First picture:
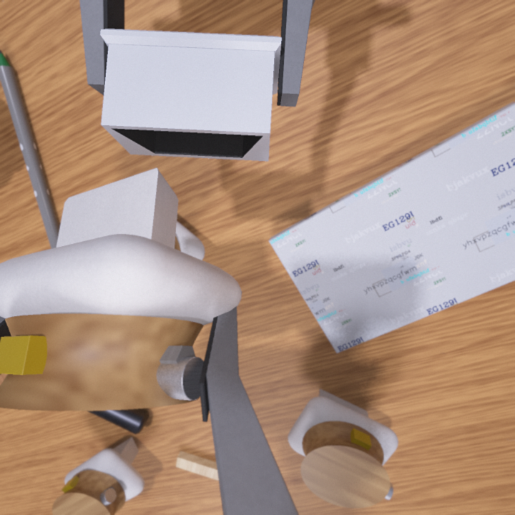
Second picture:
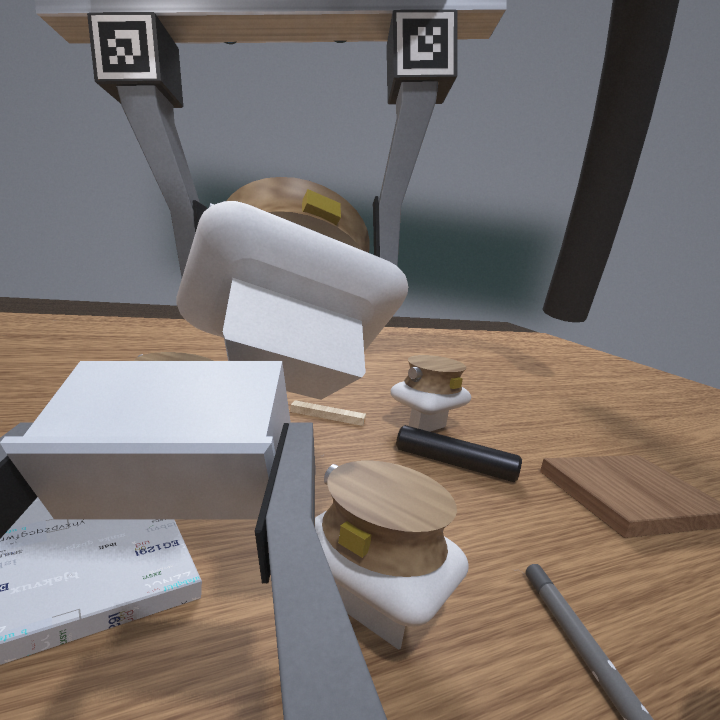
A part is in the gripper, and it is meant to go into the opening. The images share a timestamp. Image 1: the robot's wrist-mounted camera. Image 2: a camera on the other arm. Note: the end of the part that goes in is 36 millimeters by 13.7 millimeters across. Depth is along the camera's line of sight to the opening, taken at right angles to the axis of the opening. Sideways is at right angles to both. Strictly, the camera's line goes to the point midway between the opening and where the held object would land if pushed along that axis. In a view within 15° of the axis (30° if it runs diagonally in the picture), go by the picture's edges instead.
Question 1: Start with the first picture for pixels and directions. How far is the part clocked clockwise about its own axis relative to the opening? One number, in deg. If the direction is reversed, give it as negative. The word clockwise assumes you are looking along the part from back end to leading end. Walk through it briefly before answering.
Across its leading end, its midline runs from [109, 184] to [145, 203]
Matched to the opening, that would run from [119, 182] to [136, 204]
So it's rolled about 28° counterclockwise
Final answer: -28

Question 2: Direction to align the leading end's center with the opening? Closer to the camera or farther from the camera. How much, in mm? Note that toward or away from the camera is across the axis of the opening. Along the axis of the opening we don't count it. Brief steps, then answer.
The first picture: leading end at [128, 194], opening at [193, 144]
The second picture: leading end at [287, 374], opening at [191, 394]
Let g be the gap along the axis, d the offset away from the first picture's camera, and s the offset to the right in the first picture
s ≈ -15.8 mm
In the first picture it looks 15.7 mm out along the axis: 0.92 g + 0.38 d + 0.03 s = 15.7
In the second picture it looks 12.1 mm out along the axis: 0.72 g - 0.47 d - 0.51 s = 12.1
Solving: g = 12.9 mm, d = 11.2 mm
Final answer: closer, 11.2 mm

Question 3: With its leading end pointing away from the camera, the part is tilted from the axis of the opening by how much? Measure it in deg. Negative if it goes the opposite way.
13
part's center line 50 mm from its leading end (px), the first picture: [104, 382]
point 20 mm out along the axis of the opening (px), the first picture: [187, 218]
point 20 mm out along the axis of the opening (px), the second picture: [214, 339]
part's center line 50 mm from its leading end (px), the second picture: [295, 248]
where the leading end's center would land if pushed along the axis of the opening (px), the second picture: [280, 412]
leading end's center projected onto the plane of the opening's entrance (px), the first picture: [132, 149]

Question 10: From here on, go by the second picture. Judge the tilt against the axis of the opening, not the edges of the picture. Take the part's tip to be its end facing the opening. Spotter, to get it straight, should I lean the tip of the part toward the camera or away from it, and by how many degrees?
Toward the camera, 10°

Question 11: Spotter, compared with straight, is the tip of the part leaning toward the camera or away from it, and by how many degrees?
Away from the camera, 10°
